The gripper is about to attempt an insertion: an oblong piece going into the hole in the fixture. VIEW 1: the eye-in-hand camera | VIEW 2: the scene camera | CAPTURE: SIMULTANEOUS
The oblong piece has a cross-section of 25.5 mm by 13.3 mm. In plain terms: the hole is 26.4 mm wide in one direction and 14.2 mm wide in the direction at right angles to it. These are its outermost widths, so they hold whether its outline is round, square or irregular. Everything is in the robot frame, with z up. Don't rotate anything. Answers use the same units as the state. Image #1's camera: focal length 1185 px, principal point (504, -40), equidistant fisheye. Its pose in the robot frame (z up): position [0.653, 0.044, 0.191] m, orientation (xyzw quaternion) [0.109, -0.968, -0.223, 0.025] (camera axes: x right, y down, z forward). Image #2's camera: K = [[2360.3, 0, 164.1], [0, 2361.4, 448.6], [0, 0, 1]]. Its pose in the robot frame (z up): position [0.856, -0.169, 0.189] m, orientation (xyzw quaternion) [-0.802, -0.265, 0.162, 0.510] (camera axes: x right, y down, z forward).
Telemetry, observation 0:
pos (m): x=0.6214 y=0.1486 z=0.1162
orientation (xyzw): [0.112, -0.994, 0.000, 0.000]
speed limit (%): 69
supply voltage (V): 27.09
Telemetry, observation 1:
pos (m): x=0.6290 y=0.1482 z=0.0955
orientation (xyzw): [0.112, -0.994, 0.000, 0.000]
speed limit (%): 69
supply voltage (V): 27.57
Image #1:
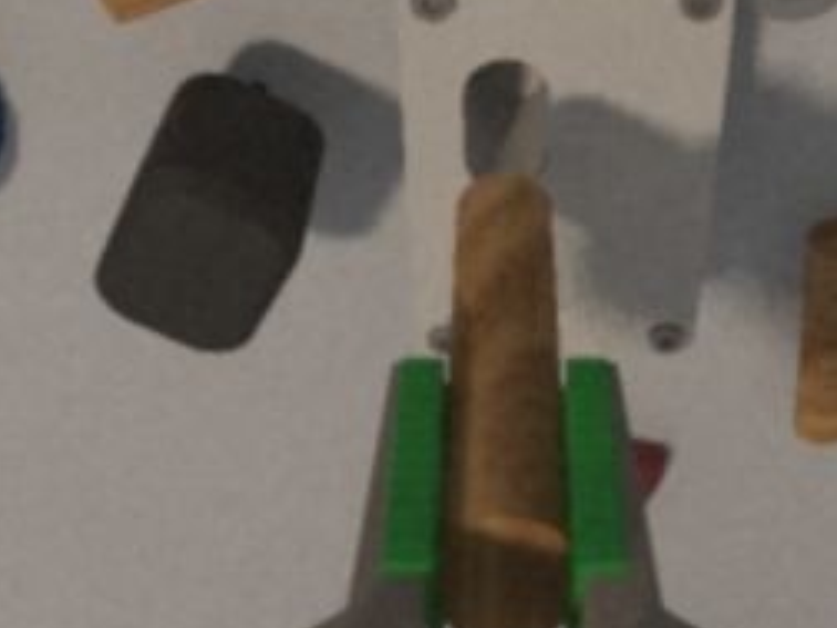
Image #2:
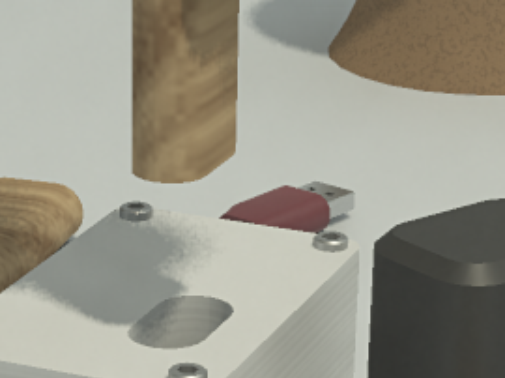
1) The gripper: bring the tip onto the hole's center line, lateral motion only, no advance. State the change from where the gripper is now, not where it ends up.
x=-0.0004 y=0.0002 z=0.0000
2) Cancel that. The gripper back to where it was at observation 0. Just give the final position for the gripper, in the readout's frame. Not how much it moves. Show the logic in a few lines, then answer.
Now at x=0.6290 y=0.1482 z=0.0955
Move by x=-0.0076 y=0.0004 z=0.0207
x: 0.6290 - 0.0076 = 0.6214
y: 0.1482 + 0.0004 = 0.1486
z: 0.0955 + 0.0207 = 0.1162
=> x=0.6214 y=0.1486 z=0.1162
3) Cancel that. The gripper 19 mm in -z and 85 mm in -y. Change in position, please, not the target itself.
x=0.0000 y=-0.0850 z=-0.0190
